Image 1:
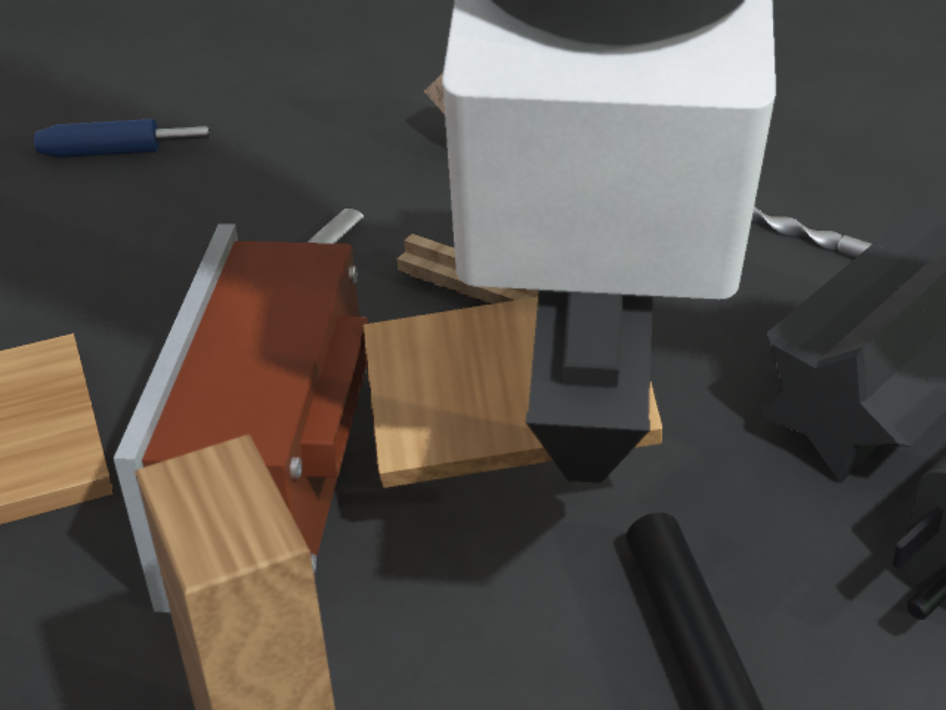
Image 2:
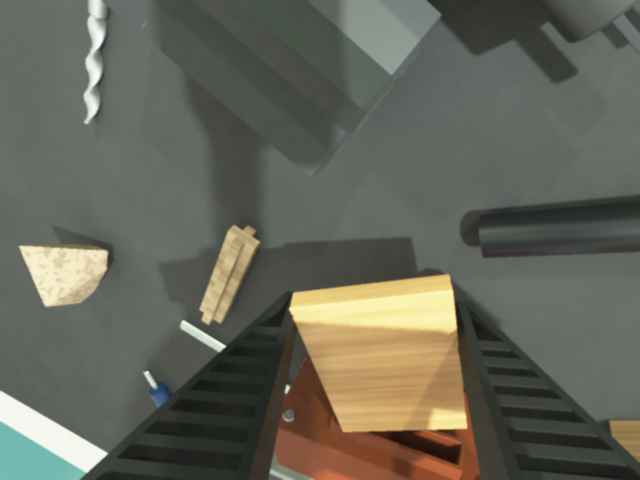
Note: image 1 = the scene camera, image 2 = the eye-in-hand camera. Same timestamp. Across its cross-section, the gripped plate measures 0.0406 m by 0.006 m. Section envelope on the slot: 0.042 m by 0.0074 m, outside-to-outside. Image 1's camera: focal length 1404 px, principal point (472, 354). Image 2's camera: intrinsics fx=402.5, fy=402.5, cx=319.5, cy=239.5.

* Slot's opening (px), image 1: (353, 393)
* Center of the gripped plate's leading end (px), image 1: (372, 403)
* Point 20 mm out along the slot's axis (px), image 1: (441, 397)
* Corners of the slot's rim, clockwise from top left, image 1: (366, 324), (369, 349), (338, 469), (334, 444)
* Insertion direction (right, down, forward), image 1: [-0.99, -0.03, 0.10]
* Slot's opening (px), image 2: (396, 431)
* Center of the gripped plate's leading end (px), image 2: (402, 421)
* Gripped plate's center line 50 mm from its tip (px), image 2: (375, 322)
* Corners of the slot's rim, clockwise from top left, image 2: (342, 402), (461, 443), (458, 464), (334, 419)
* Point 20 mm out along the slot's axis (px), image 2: (400, 397)
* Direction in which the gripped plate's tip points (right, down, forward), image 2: [0.26, 0.79, 0.56]
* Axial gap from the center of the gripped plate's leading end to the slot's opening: 5 mm
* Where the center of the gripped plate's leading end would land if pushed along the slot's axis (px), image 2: (401, 429)
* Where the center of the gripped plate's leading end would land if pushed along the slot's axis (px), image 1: (352, 403)
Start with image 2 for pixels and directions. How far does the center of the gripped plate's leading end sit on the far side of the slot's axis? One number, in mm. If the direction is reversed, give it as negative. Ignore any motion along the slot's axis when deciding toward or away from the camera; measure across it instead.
1
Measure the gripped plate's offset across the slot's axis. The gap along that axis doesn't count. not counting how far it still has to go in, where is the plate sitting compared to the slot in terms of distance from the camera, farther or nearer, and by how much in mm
farther, 1 mm
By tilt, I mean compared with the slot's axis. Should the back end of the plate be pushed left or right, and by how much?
Right, 12.2°
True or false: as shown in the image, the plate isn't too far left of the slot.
True
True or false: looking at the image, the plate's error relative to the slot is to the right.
True
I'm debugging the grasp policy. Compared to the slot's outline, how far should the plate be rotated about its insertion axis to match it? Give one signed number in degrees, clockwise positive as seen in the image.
16.1°
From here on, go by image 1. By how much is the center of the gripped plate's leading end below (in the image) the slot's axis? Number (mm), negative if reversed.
2
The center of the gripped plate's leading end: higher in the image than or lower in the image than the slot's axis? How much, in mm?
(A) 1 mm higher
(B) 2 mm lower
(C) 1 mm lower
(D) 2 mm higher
B
